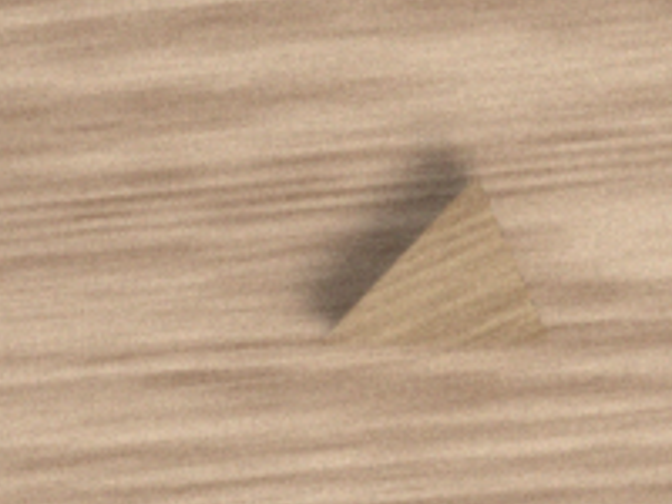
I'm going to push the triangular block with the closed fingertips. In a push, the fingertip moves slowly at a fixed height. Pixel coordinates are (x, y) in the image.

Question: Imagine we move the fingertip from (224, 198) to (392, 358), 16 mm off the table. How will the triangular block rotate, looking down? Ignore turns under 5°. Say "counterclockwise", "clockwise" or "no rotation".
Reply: counterclockwise
